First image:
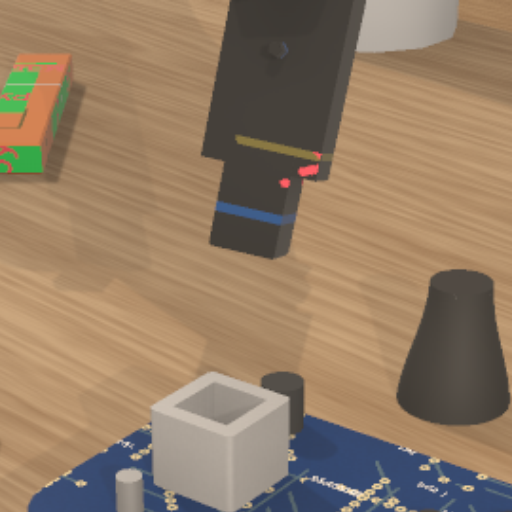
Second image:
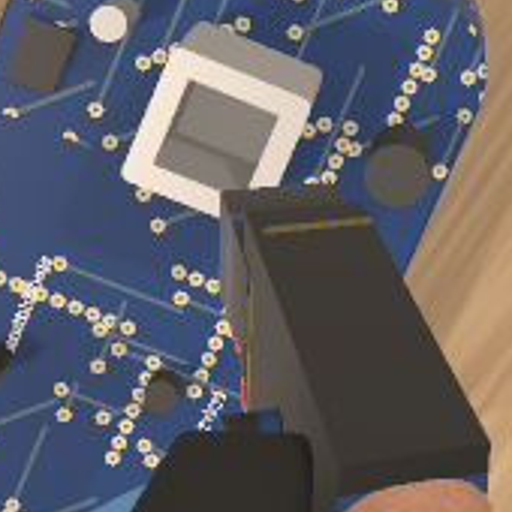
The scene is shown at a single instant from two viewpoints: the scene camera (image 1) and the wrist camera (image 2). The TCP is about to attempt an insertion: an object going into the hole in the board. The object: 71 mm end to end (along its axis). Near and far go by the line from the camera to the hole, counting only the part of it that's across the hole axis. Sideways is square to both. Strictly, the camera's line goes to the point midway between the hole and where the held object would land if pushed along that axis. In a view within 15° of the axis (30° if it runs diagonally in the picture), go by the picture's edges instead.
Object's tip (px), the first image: (248, 250)
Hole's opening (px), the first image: (220, 403)
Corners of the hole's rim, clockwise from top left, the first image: (173, 406), (214, 381), (267, 399), (226, 425)
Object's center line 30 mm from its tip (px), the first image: (288, 53)
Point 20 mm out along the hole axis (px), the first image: (219, 286)
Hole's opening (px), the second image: (216, 140)
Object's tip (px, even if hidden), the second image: (273, 233)
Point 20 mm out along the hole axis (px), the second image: (180, 201)
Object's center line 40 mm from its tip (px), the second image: (377, 493)
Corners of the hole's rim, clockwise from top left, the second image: (189, 78), (279, 115), (242, 200), (152, 164)
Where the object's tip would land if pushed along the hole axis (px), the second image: (300, 161)
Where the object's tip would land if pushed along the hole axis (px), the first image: (248, 379)
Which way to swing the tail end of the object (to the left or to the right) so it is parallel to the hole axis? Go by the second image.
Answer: Left
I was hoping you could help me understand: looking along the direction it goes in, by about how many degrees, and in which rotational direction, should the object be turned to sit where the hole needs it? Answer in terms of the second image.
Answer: 21° clockwise
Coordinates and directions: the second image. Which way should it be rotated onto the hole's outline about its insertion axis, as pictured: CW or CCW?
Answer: CW
